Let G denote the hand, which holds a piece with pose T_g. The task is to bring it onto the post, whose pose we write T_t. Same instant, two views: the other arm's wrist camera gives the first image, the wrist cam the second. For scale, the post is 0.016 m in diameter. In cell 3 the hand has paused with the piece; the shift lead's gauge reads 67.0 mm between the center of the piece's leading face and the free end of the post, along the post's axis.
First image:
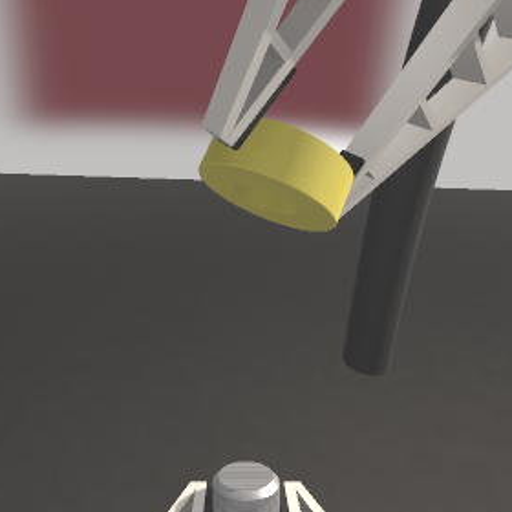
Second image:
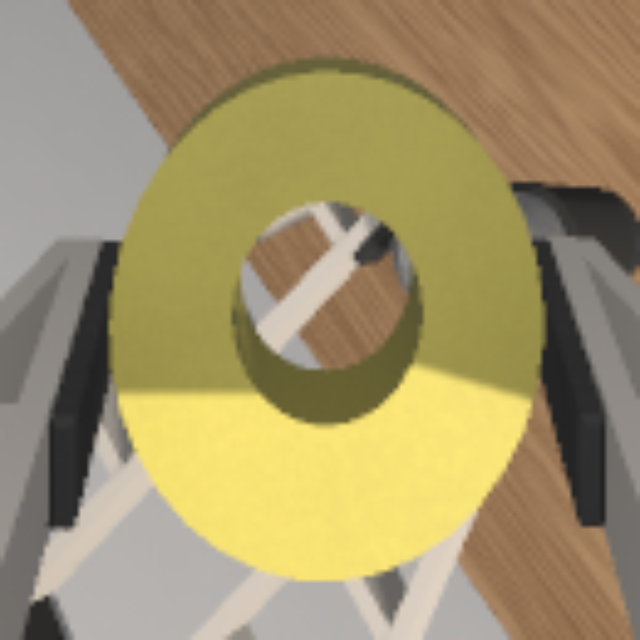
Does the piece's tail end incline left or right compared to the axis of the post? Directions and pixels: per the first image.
Right
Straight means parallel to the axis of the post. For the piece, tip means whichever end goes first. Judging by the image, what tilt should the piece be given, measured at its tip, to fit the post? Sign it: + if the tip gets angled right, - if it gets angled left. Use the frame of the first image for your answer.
23°
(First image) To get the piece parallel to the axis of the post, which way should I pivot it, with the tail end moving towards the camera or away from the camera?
Towards
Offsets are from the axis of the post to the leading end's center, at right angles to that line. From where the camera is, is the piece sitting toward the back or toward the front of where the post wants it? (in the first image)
back
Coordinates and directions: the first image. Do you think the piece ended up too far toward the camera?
No
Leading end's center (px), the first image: [264, 200]
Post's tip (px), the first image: [245, 475]
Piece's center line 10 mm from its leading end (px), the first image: [279, 167]
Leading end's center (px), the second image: [325, 269]
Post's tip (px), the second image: [440, 250]
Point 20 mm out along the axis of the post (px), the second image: [397, 253]
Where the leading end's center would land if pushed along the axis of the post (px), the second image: [493, 252]
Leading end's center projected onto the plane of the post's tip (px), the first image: [266, 462]
